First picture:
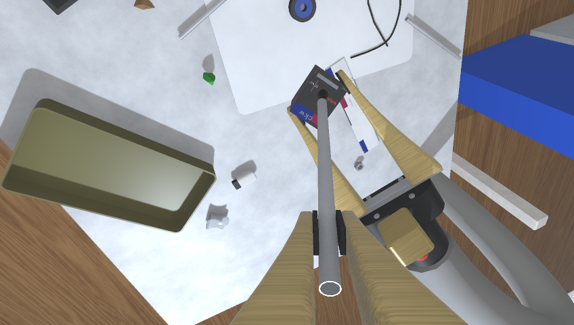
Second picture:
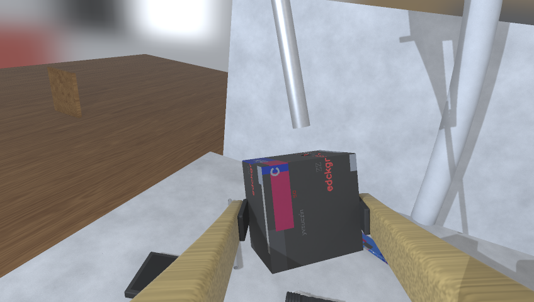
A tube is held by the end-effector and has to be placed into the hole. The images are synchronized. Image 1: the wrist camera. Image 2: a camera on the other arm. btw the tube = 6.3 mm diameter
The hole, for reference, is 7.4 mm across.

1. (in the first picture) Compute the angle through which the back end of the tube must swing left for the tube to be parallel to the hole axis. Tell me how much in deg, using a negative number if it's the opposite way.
-1.3

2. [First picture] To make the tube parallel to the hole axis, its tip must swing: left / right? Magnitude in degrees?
left, 1.3°

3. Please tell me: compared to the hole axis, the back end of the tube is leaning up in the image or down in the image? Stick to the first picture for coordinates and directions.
down

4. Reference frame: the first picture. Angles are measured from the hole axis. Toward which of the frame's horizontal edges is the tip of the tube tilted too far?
Toward the top edge

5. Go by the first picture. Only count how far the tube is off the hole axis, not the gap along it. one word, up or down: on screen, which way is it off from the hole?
down

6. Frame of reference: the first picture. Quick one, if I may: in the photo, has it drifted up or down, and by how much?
Down, 3.1 mm

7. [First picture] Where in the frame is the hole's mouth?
(322, 94)

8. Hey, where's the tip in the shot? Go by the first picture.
(321, 102)

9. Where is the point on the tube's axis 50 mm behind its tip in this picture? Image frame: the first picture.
(323, 135)

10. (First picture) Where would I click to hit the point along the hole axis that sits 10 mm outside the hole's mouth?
(323, 98)

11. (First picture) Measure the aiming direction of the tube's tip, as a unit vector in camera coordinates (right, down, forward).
[0.06, -0.50, 0.86]

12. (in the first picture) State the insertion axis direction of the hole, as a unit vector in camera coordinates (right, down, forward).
[0.04, -0.41, 0.91]

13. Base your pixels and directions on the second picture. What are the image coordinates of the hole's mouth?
(310, 154)

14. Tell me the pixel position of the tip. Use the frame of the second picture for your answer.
(301, 126)

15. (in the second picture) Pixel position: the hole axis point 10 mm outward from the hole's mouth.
(308, 127)

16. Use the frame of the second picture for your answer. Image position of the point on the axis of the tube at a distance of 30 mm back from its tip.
(287, 40)

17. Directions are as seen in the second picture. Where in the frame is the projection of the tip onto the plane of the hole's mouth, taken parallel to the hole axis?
(304, 155)

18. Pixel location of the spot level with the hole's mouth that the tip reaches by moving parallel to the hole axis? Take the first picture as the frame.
(321, 99)
